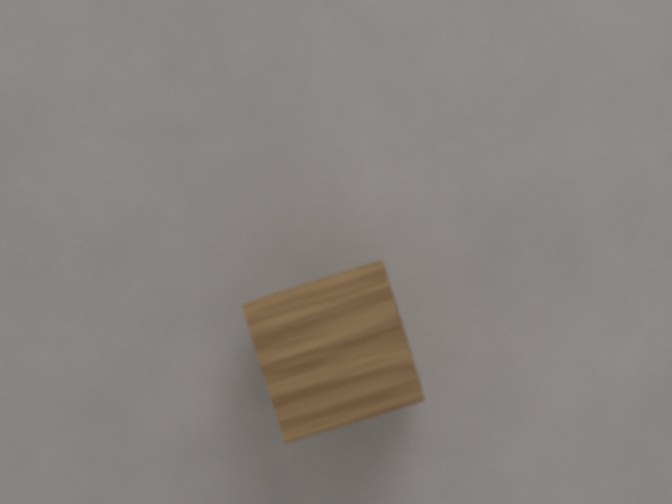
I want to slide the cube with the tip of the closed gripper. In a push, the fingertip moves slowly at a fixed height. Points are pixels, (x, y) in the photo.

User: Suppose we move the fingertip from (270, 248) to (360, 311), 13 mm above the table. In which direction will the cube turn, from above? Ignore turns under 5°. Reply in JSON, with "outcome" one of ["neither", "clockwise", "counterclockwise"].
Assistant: {"outcome": "clockwise"}
